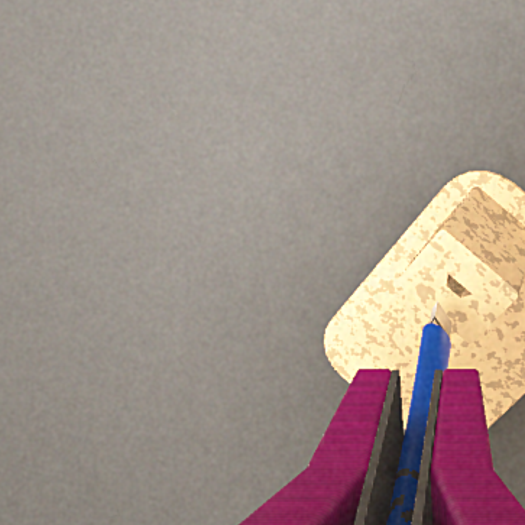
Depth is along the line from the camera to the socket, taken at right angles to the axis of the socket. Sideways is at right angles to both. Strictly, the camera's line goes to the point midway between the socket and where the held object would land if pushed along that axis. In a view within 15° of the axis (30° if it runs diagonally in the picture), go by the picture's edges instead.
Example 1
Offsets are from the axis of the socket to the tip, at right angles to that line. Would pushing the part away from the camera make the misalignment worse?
Yes
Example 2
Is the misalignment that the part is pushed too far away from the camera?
Yes
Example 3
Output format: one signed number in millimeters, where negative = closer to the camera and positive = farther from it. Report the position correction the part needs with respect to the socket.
-1
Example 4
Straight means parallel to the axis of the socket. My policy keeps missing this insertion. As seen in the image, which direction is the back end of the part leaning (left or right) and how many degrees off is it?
Right, 12 degrees
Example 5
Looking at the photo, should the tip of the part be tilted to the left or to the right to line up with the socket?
To the right.
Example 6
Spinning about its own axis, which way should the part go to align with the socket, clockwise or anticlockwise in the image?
It should go anticlockwise.
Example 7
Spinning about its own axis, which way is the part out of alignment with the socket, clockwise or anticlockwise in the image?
It's out clockwise.
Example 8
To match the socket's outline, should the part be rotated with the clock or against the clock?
against
